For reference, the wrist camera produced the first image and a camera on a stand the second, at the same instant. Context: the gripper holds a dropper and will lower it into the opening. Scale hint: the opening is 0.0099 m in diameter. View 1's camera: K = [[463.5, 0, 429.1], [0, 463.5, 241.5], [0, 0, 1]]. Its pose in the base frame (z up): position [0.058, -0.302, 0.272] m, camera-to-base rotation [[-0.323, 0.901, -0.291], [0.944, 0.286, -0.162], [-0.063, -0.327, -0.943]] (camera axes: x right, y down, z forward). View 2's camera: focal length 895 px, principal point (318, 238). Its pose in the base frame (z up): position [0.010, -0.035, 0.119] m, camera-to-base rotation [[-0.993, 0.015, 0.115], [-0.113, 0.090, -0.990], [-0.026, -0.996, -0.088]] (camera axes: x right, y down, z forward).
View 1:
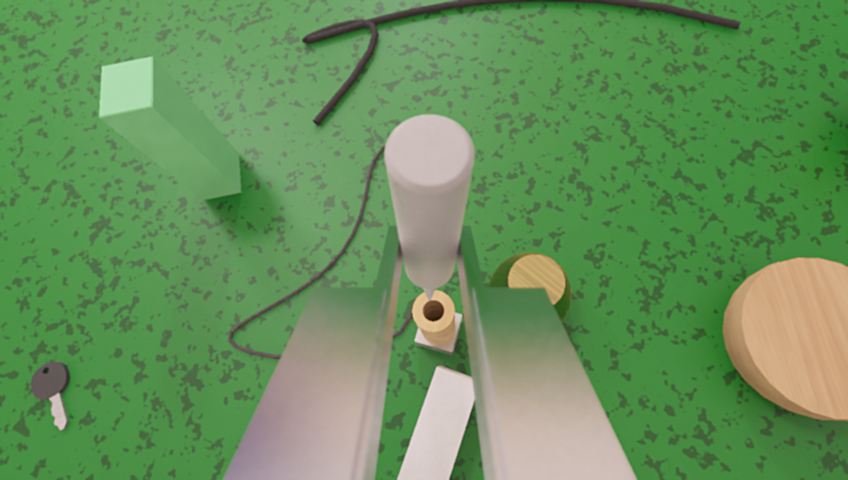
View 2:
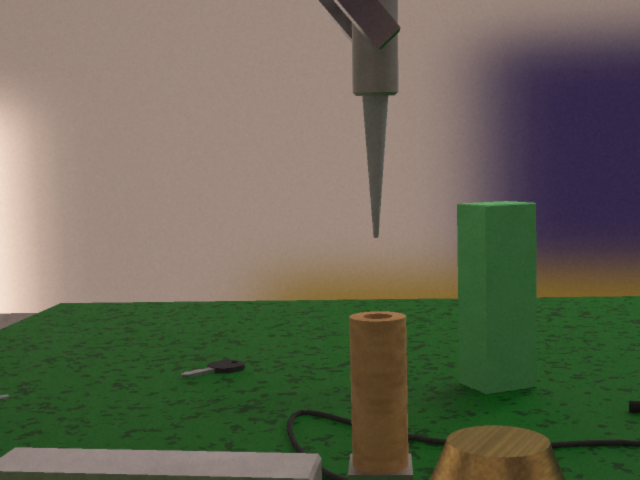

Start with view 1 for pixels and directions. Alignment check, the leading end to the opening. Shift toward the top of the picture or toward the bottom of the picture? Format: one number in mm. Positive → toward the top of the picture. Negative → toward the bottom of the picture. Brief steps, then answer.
Leading end at (429, 298), opening at (433, 310)
Gap along the axis ≈ 26.0 mm
Pushed straight in, it lands at (433, 310)
Its miss has a component of 0.0 px toward the top of the picture
Scale that way ≈ 2.24 px/mm
Offset = 0.0 / 2.24 = 0.0 mm
So: 0.0

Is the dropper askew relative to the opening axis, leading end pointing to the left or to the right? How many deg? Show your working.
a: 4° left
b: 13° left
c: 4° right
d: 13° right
Leading end at (429, 298)
50 mm back along its center line: (429, 261)
If it were straight, that would be at (418, 261)
The difference has a component of 10.8 px to the right
At about 3.45 px/mm, that's 10.8 / 3.45 = 3.1 mm
Its upper end leans asin(3.1 / 50) = 4° that way, so its leading end points to the left
So: a

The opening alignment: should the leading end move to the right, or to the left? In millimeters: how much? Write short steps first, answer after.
Leading end at (429, 298), opening at (433, 310)
Gap along the axis ≈ 26.0 mm
Pushed straight in, it lands at (433, 310)
Its miss has a component of 0.2 px to the left
Scale that way ≈ 2.25 px/mm
Offset = 0.2 / 2.25 = 0.1 mm
So: Right, 0.1 mm
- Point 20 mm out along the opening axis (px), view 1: (430, 301)
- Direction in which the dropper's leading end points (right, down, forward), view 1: [0.00, 0.33, 0.95]
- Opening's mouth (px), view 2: (377, 316)
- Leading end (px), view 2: (376, 237)
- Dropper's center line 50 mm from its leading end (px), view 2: (375, 81)
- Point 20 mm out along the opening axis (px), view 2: (376, 255)
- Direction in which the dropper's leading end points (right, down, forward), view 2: [0.01, 0.99, 0.15]
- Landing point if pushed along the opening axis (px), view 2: (377, 316)
